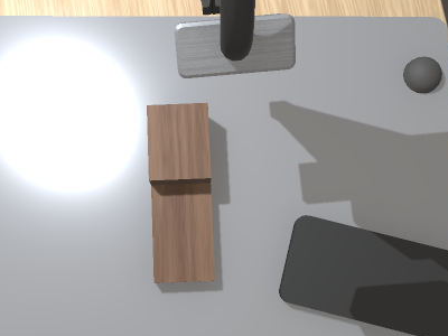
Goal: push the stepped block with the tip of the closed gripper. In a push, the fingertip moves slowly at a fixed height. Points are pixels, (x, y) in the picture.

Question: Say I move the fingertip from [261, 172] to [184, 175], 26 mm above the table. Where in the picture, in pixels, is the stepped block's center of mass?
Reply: [180, 177]

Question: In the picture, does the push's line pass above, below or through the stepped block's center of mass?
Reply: Through it

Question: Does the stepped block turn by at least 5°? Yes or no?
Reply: No
